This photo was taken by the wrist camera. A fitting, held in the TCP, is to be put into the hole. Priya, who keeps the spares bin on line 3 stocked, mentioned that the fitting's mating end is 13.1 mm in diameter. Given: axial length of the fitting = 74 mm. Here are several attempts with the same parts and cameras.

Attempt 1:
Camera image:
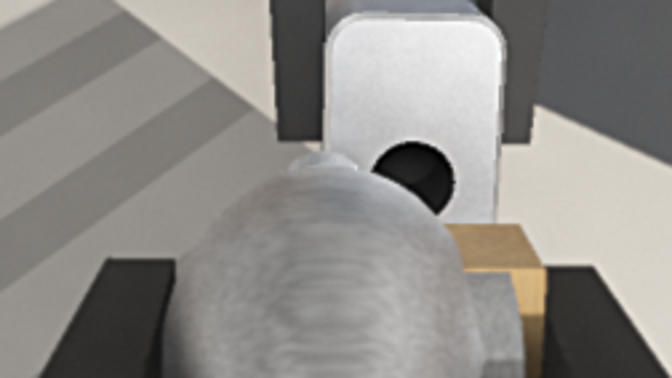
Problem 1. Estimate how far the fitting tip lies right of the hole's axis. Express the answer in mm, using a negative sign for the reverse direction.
-14

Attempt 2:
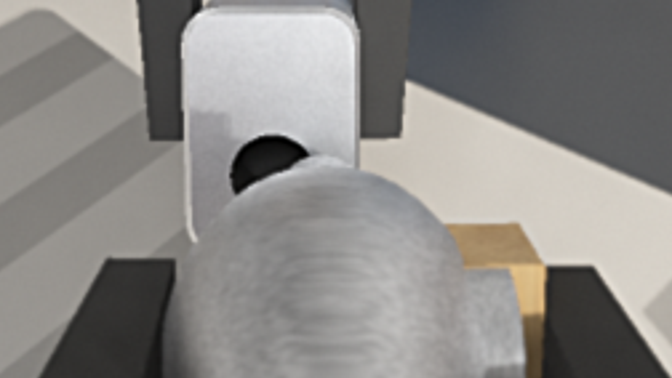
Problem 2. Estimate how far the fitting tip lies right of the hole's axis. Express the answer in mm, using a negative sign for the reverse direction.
8
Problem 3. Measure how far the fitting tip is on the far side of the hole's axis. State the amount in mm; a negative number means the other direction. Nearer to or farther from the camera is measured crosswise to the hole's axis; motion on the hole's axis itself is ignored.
1

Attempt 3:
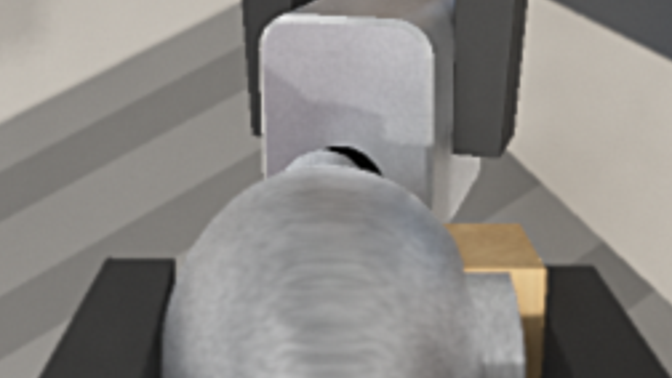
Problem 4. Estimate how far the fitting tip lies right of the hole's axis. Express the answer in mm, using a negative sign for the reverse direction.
-3
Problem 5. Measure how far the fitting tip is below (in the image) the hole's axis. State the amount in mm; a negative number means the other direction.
0

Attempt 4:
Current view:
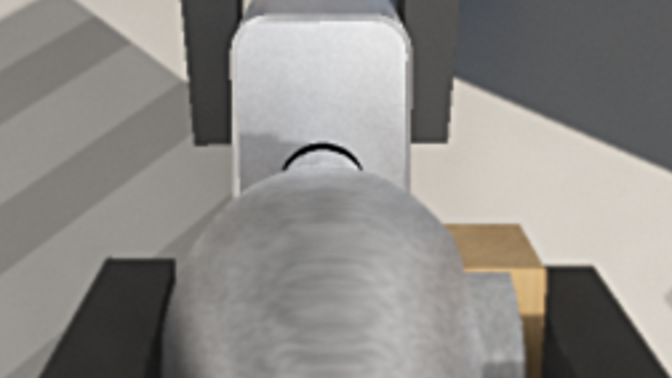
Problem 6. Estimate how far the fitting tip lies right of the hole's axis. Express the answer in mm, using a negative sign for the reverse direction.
0
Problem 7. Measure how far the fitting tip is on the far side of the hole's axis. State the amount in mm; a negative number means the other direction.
0

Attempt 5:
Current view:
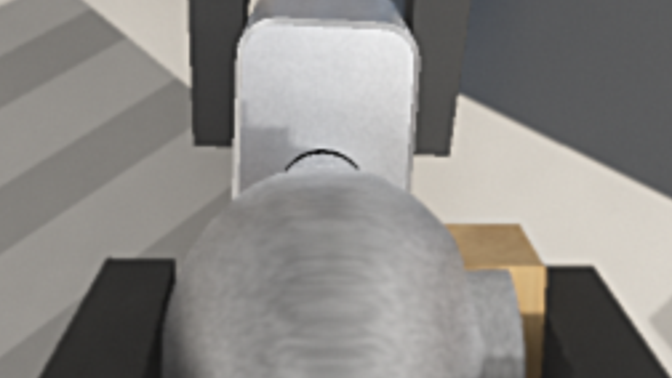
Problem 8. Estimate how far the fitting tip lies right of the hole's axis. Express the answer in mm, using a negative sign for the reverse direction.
0
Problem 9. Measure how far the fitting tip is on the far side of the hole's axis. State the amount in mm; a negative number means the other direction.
0

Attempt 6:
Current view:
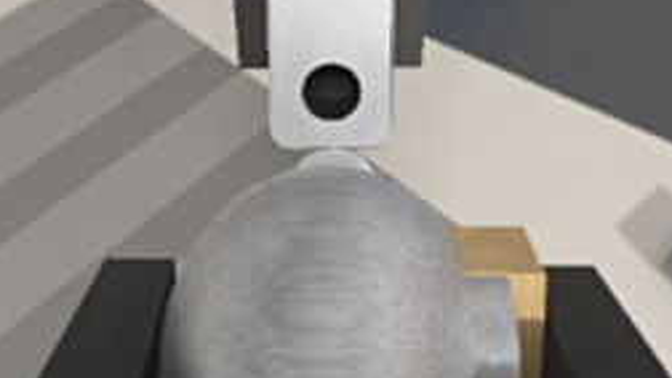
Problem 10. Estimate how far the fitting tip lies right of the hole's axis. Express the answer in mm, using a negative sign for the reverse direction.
-1
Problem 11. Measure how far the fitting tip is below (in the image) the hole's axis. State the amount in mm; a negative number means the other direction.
-3

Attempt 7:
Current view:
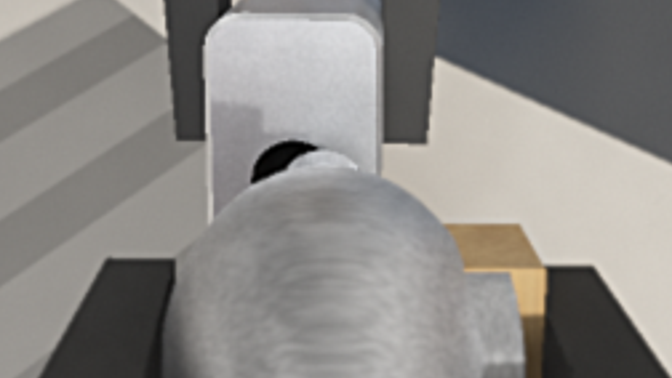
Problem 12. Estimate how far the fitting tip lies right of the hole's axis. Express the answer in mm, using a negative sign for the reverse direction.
5
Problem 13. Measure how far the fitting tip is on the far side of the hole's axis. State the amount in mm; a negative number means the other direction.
-1

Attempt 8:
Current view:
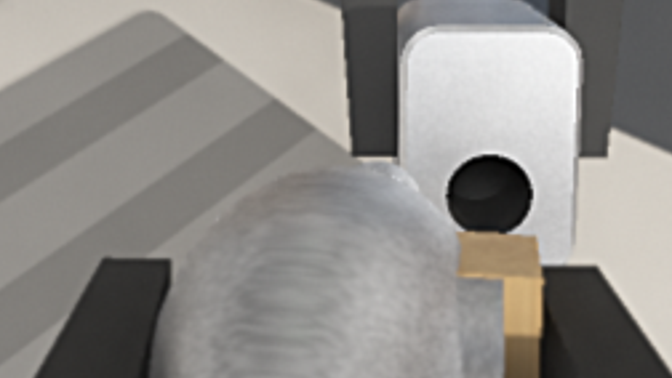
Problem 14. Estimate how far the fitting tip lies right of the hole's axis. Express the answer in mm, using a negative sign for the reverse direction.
-17
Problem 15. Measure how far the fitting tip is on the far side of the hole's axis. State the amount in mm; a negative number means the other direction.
-4
